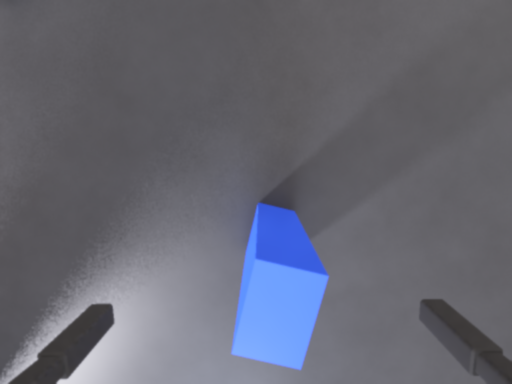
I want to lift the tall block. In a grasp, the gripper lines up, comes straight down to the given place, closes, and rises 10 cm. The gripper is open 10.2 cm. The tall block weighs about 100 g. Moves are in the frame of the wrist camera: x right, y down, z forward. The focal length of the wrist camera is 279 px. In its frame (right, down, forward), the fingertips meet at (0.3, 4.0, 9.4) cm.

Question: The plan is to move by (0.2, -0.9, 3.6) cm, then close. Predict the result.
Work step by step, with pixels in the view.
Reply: Open fingertips: (158, 259) and (377, 255)
Their height above the table: 7.8 cm
Way in: clear.
The fingers overlap it by 2.8 cm from their tips.
Width at the pads: 2.9 cm
Once gripped, the pads press on it about 5° from head-on.
Weight: about 100 g
Center of mass: (272, 260), 1.2 cm horizontally from the middle of where it's gripped
The pads can hold that.
Answer: It's held firmly, and lifts cleanly.

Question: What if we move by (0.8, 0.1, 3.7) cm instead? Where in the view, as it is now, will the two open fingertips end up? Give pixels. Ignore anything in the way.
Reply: (171, 281) and (388, 277)

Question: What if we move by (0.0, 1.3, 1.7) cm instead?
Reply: (136, 326) and (393, 323)
